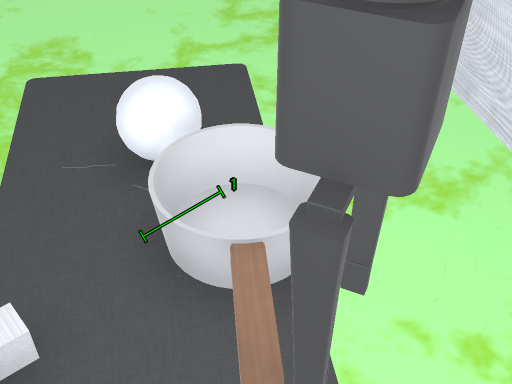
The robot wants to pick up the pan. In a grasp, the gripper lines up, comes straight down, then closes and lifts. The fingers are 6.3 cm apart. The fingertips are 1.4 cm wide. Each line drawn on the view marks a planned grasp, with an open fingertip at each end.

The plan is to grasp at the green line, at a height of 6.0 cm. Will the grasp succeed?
No.
